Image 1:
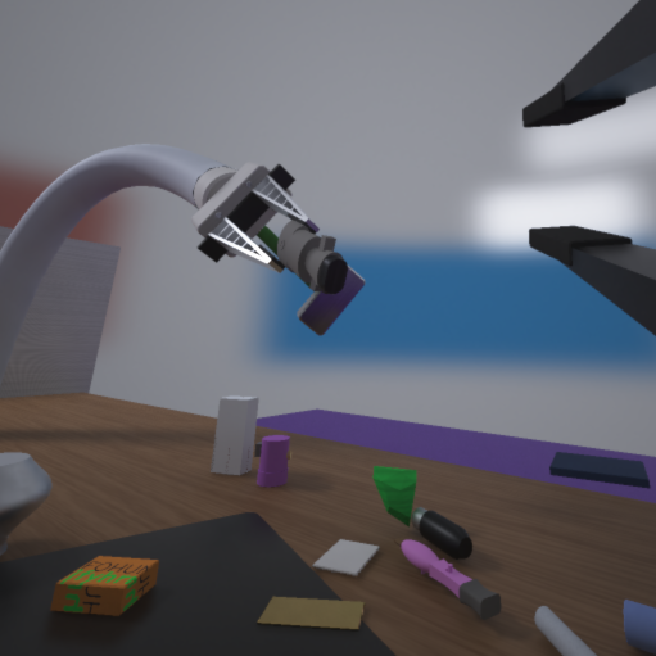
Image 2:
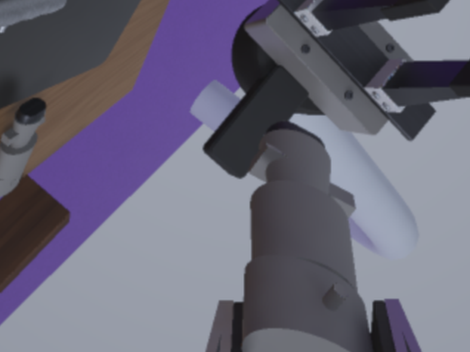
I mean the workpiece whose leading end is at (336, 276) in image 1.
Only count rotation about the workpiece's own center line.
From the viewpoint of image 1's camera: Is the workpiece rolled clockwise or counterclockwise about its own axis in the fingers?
Counterclockwise
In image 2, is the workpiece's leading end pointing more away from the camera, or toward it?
Away
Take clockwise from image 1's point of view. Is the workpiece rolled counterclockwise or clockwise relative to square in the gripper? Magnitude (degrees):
32° counterclockwise
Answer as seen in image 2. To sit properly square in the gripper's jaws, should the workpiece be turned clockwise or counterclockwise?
Counterclockwise
